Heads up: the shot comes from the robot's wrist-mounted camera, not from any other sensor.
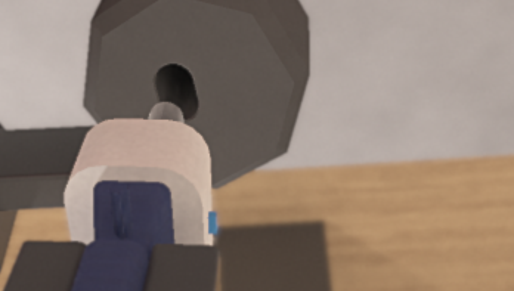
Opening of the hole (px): (176, 93)
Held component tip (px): (167, 127)
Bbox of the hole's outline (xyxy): [154, 64, 198, 121]
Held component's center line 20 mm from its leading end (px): (148, 205)
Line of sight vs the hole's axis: 27°
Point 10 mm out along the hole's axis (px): (169, 125)
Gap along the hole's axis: 11 mm
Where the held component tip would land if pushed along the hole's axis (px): (176, 91)
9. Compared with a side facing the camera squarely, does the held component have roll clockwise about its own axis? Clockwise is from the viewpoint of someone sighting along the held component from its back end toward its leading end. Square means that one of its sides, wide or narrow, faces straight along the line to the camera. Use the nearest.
No
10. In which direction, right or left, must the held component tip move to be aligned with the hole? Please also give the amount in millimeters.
0 mm
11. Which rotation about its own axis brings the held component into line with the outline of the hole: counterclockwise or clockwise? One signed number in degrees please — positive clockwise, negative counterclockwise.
-10
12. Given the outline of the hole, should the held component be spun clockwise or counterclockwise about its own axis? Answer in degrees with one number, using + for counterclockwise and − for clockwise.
10
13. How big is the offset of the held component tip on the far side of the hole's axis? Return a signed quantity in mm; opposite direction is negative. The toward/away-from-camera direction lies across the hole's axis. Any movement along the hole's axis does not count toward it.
0
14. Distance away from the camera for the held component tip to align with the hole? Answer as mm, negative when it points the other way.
0
